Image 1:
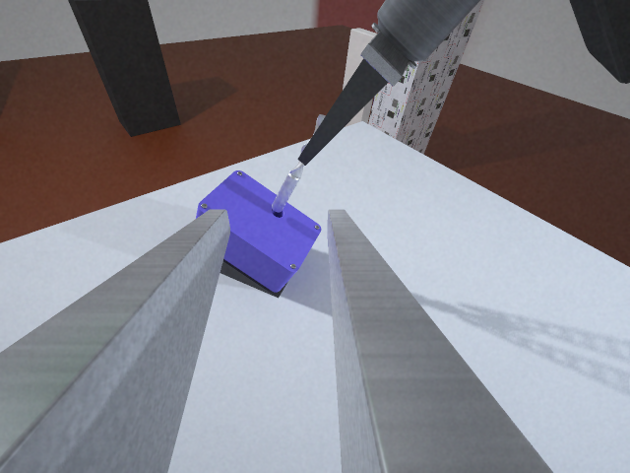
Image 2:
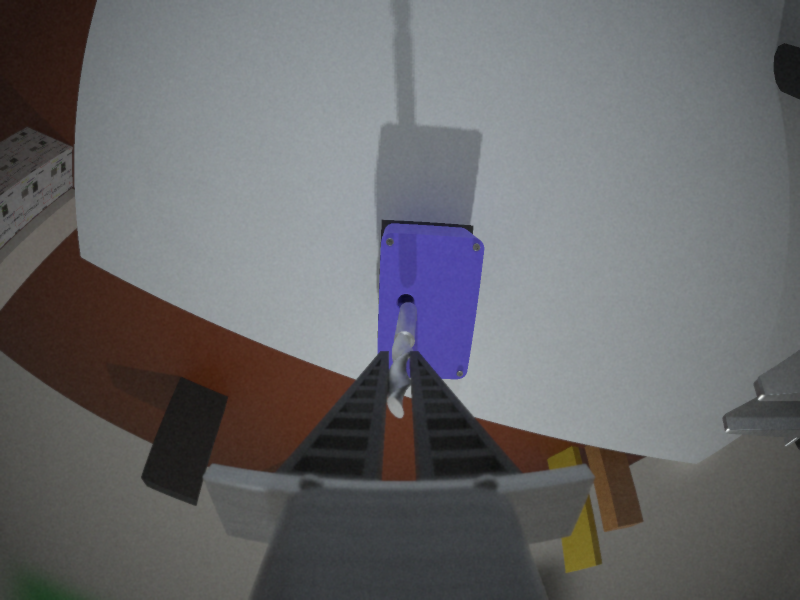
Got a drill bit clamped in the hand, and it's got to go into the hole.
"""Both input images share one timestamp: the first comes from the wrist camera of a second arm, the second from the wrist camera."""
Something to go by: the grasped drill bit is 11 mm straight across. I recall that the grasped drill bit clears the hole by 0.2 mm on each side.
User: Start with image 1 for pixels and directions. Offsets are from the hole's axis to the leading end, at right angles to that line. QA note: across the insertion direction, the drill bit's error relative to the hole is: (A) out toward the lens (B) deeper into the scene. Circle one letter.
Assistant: A
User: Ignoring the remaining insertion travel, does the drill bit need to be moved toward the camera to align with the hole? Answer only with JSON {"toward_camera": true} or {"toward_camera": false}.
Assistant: {"toward_camera": false}
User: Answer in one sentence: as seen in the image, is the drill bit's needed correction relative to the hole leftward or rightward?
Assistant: Its needed correction is rightward.
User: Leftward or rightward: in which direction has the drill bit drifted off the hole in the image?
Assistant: Leftward
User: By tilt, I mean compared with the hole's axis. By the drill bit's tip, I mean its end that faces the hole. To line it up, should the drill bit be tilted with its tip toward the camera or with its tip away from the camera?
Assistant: Tilt it 4° with its tip away from the camera.
